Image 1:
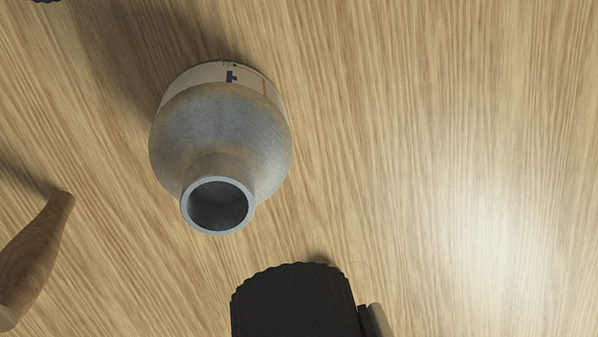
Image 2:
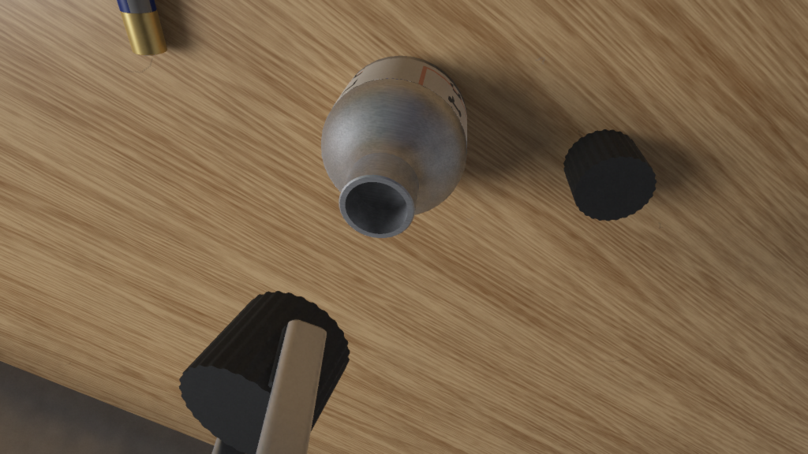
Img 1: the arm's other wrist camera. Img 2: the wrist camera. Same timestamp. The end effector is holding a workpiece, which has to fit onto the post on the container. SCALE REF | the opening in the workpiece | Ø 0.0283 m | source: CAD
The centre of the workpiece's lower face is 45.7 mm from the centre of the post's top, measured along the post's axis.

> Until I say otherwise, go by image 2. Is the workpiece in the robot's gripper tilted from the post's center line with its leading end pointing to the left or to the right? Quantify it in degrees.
right, 12°

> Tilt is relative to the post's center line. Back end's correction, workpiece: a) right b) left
a

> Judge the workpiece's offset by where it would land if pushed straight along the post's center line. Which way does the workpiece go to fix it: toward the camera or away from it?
Toward the camera, 19.7 mm.

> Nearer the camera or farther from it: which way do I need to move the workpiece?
Nearer the camera.
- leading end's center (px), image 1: (290, 298)
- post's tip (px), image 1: (217, 206)
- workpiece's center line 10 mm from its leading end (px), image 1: (296, 331)
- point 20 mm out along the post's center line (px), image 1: (215, 243)
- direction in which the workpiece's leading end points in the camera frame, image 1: [-0.17, -0.67, 0.72]
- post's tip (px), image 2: (376, 209)
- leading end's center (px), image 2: (296, 337)
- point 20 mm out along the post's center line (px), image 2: (365, 245)
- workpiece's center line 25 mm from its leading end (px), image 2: (244, 409)
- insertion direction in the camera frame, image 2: [0.12, -0.60, 0.79]
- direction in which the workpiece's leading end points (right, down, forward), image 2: [0.31, -0.49, 0.82]
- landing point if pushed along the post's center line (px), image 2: (336, 239)
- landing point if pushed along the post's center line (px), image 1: (278, 203)

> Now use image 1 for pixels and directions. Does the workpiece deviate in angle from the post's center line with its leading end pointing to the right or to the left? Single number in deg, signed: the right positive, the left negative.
-4

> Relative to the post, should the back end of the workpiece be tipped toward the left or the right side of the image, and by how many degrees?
Toward the left side, 4 degrees
